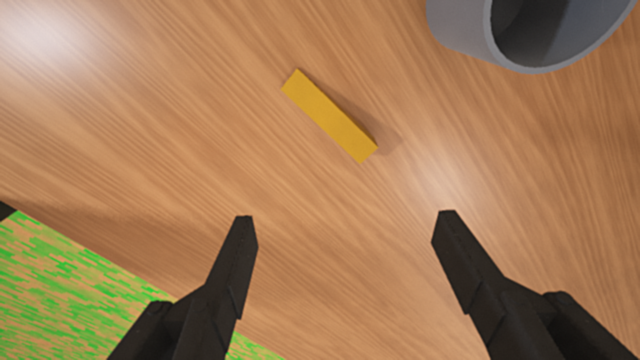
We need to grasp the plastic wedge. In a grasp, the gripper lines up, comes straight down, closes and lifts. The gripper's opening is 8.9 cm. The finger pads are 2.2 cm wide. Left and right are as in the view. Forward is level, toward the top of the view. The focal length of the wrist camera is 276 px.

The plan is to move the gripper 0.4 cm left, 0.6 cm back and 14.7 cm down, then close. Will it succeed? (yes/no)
yes

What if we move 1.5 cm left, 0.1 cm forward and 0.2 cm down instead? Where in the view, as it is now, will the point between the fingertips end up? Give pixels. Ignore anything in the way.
[315, 224]

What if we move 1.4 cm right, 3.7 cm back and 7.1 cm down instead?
[352, 202]
